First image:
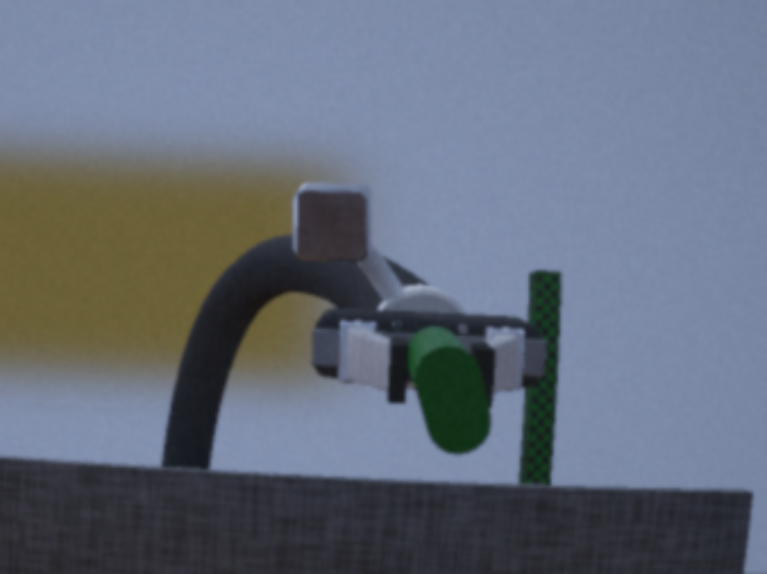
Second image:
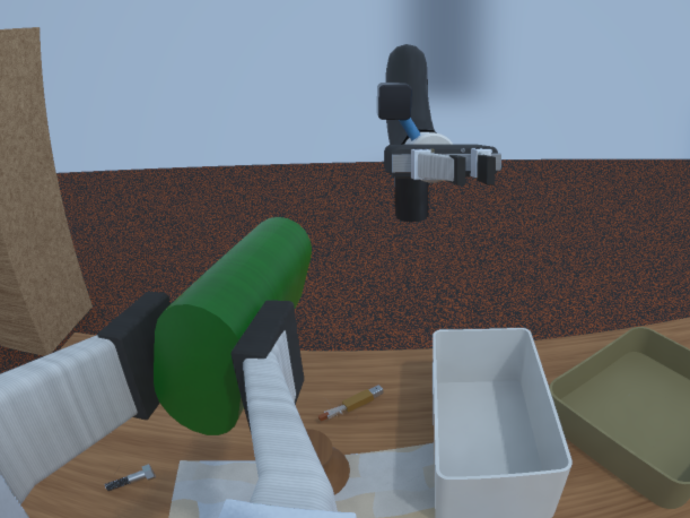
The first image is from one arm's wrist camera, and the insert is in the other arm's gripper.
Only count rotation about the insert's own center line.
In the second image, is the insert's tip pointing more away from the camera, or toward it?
Away
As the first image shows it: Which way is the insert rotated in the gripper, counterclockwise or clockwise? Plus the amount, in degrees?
Counterclockwise, 18 deg
